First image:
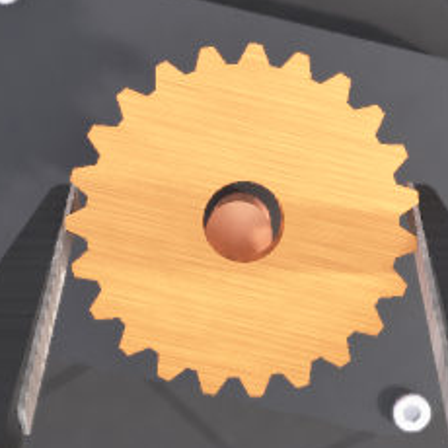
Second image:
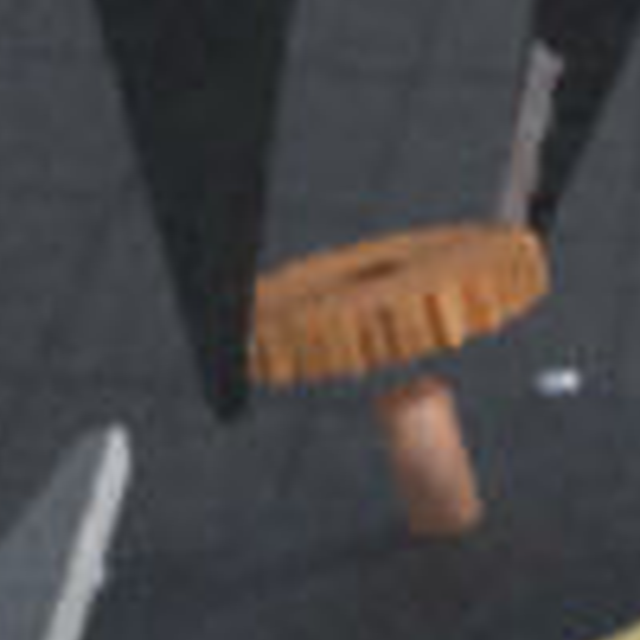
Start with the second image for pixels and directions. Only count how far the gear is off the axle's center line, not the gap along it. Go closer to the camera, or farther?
Closer.
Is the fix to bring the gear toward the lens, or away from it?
Toward the lens, 3 mm.
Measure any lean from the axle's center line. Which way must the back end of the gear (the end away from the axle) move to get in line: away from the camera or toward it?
Toward it
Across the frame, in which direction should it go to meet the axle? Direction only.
right
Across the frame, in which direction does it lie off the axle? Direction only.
left
